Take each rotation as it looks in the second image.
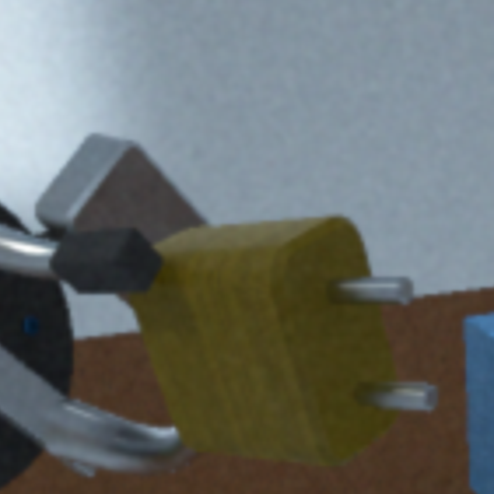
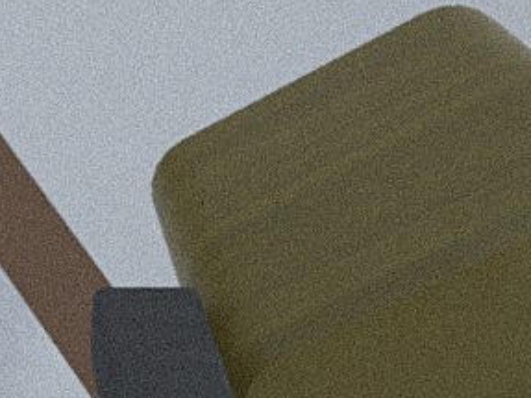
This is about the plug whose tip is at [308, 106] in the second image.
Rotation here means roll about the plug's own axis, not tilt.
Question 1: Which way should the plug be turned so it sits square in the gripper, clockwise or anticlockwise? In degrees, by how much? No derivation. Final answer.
31 deg clockwise
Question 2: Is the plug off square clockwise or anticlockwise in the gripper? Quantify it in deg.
31 deg anticlockwise
